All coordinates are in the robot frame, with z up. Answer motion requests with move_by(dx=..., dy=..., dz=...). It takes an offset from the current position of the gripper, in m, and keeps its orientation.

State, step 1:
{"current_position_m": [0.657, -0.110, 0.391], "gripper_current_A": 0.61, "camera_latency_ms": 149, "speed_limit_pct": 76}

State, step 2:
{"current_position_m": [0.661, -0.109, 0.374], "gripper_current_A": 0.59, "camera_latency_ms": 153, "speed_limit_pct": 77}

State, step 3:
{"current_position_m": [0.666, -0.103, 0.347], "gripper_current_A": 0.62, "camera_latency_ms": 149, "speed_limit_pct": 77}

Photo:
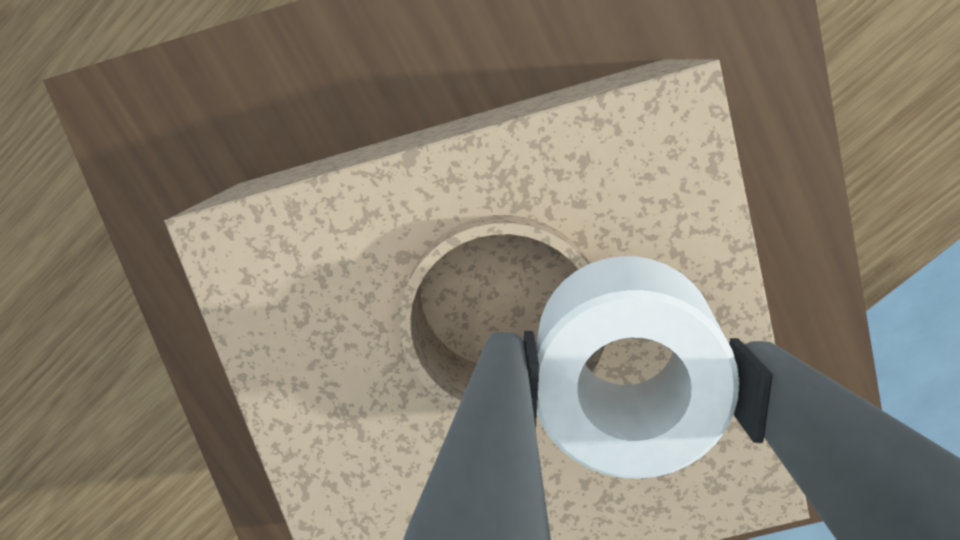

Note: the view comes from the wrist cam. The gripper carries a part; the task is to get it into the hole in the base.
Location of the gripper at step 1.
[0.657, -0.110, 0.391]
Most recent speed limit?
77%
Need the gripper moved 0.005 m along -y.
move_by(dx=0.000, dy=-0.005, dz=0.000)
